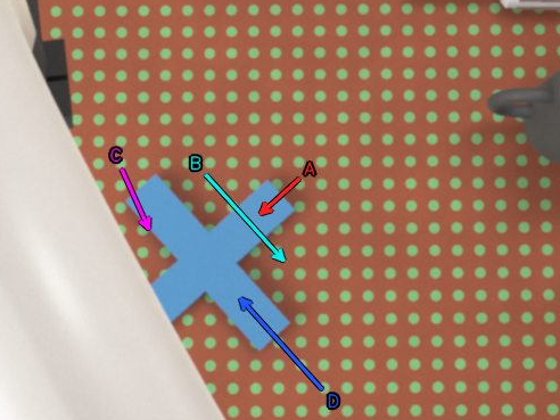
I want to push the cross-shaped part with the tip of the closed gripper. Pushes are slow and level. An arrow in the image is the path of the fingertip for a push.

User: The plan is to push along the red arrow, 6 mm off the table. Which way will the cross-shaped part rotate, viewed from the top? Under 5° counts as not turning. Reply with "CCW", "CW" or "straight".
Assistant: straight
